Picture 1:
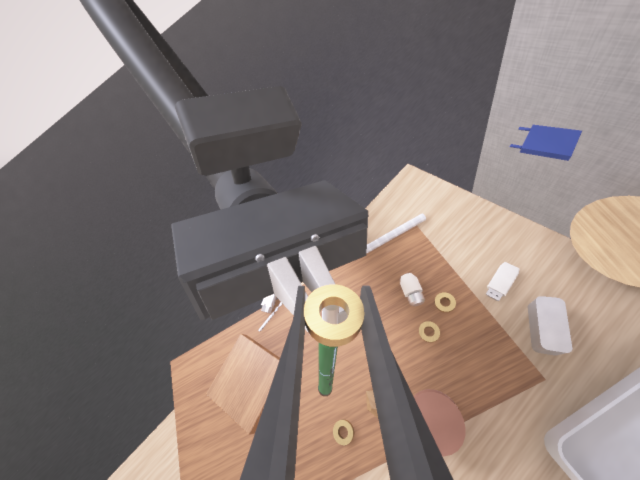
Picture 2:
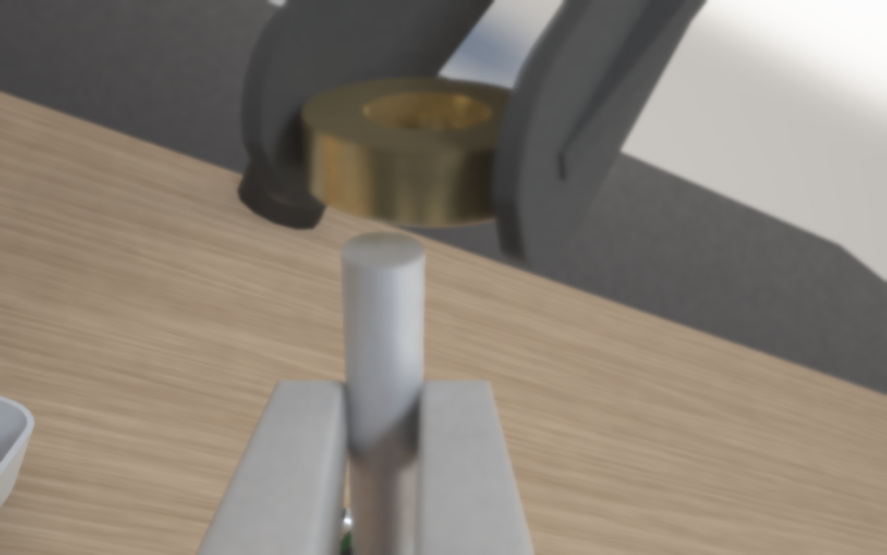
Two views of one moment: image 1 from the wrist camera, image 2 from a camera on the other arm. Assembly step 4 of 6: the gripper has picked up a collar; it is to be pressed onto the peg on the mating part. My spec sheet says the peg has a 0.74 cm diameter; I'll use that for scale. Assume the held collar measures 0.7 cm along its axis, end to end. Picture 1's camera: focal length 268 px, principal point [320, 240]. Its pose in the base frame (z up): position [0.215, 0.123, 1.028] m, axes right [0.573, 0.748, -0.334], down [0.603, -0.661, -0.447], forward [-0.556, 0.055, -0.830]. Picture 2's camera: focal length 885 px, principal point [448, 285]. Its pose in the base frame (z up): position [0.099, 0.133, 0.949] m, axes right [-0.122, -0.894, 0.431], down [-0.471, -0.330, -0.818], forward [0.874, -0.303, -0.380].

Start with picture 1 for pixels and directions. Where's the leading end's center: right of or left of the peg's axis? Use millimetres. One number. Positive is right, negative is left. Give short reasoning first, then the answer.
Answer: Leading end at [333, 318], peg at [331, 302]
Gap along the axis ≈ 3.6 mm
Pushed straight on, it lands at [333, 322]
Its miss has a component of 3.4 px right
Scale that way ≈ 2.41 px/mm
Offset = 3.4 / 2.41 = 1.4 mm
=> 1.4
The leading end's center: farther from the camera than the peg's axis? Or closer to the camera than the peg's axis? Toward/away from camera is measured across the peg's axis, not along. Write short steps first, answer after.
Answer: Picture 1: leading end at [333, 318], peg at [331, 302]
Picture 2: leading end at [426, 178], peg at [382, 249]
Let g be the gap along the axis, d the offset away from picture 1's camera, and s the offset to the right in picture 1
s ≈ 1.4 mm
In picture 1 it looks -5.8 mm out along the axis: 0.5 g + 0.87 d - 0.01 s = -5.8
In picture 2 it looks 6.7 mm out along the axis: 0.9 g - 0.34 d + 0.27 s = 6.7
Solving: g = 3.7 mm, d = -8.8 mm
=> closer
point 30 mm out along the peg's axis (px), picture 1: [334, 258]
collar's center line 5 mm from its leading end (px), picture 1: [333, 311]
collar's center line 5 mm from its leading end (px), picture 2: [427, 127]
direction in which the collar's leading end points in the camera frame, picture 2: [-0.02, 0.88, 0.47]
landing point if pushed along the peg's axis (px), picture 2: [426, 213]
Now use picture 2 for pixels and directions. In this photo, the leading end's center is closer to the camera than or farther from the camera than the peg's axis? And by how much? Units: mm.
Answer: 7.9 mm farther
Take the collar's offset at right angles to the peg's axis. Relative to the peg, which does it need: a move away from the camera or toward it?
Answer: toward
